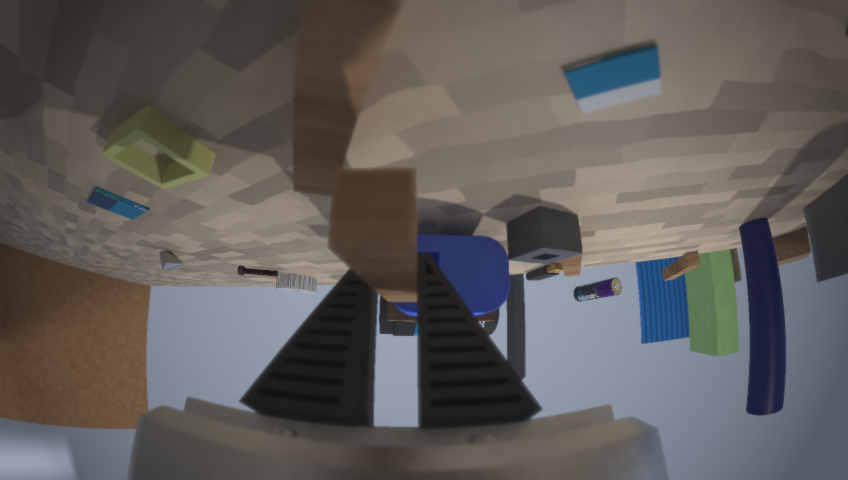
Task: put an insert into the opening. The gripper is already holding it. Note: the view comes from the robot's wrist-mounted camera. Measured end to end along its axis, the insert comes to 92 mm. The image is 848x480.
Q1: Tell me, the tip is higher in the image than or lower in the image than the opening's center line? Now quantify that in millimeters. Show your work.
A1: Tip at (403, 287), opening at (424, 266)
Gap along the axis ≈ 1.4 mm
Pushed straight in, it lands at (403, 287)
Its miss has a component of 22.0 px toward the bottom of the picture
Scale that way ≈ 2.29 px/mm
Offset = 22.0 / 2.29 = 9.6 mm
Answer: 9.6 mm lower
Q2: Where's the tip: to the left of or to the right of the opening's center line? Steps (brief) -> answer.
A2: Tip at (403, 287), opening at (424, 266)
Gap along the axis ≈ 1.4 mm
Pushed straight in, it lands at (403, 287)
Its miss has a component of 21.5 px to the left
Scale that way ≈ 2.32 px/mm
Offset = 21.5 / 2.32 = 9.3 mm
Answer: Left
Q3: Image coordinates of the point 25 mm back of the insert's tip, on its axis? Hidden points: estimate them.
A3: (399, 278)
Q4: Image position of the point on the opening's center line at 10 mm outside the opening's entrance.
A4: (425, 261)
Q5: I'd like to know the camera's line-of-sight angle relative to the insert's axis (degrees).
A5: 8
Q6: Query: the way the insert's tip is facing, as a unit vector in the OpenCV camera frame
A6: [-0.04, 0.28, 0.96]
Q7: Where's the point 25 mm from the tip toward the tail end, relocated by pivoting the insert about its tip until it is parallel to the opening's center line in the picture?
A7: (399, 278)
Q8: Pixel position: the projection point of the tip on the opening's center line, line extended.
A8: (424, 265)
